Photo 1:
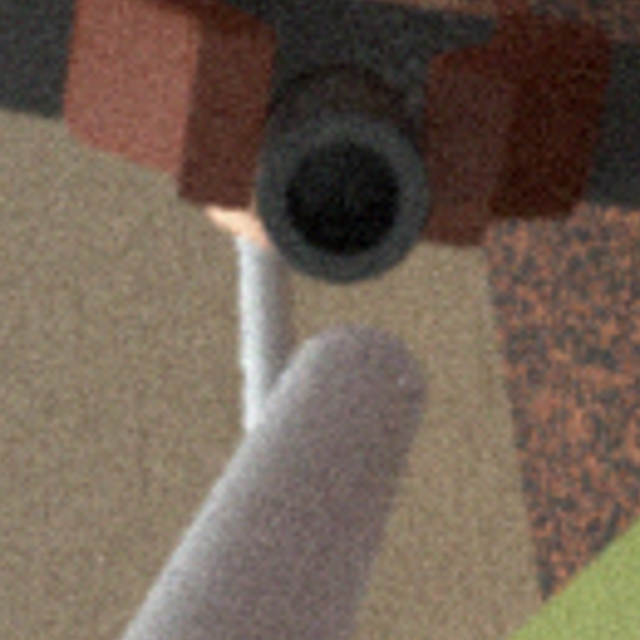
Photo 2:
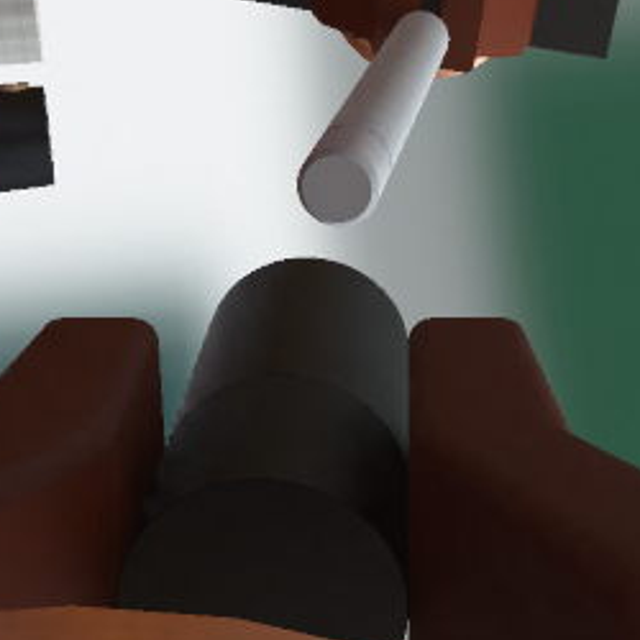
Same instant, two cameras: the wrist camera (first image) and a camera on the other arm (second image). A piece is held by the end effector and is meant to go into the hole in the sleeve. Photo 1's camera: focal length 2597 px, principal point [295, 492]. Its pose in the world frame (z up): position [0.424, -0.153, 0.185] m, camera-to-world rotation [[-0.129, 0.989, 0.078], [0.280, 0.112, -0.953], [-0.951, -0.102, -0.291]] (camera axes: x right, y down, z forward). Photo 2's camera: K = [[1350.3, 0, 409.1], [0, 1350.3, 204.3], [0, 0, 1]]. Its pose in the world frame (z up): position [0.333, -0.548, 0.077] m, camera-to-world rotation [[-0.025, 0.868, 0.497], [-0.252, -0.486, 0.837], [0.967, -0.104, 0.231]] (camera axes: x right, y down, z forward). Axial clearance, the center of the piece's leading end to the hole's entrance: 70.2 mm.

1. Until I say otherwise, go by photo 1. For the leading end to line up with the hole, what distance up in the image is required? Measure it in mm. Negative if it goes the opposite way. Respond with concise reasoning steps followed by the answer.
Leading end at [356, 392], hole at [343, 199]
Gap along the axis ≈ 70.2 mm
Pushed straight in, it lands at [343, 239]
Its miss has a component of 40.0 px down in the image
Scale that way ≈ 8.6 px/mm
Offset = 40.0 / 8.6 = 4.7 mm
Answer: 4.7
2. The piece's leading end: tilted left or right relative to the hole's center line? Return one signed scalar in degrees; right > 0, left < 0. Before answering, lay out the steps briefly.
Leading end at [356, 392]
50 mm back along its center line: [288, 540]
If it were straight, that would be at [371, 569]
The difference has a component of 83.1 px left
At about 14.12 px/mm, that's 83.1 / 14.12 = 5.9 mm
Its tail end leans asin(5.9 / 50) = 7° that way, so its leading end points right
Answer: 7
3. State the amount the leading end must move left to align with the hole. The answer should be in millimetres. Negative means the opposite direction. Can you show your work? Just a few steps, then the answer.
Leading end at [356, 392], hole at [343, 199]
Gap along the axis ≈ 70.2 mm
Pushed straight in, it lands at [343, 239]
Its miss has a component of 0.8 px right
Scale that way ≈ 8.7 px/mm
Offset = 0.8 / 8.7 = 0.1 mm
Answer: 0.1
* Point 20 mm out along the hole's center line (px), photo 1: [346, 233]
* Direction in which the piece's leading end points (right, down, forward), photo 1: [0.12, -0.25, 0.96]
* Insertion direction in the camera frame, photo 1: [0.00, -0.29, 0.96]
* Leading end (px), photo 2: [336, 189]
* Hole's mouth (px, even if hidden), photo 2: [308, 350]
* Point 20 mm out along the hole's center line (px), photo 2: [320, 279]
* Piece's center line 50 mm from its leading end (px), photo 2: [383, 105]
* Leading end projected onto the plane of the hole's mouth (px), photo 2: [301, 392]
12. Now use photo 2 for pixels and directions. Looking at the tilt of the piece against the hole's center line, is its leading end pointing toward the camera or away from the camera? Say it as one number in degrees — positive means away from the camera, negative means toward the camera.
3
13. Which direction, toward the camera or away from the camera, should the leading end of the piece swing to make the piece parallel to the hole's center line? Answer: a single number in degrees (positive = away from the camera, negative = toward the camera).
-3
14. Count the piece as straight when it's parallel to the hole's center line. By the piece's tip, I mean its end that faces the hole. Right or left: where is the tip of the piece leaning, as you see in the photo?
left
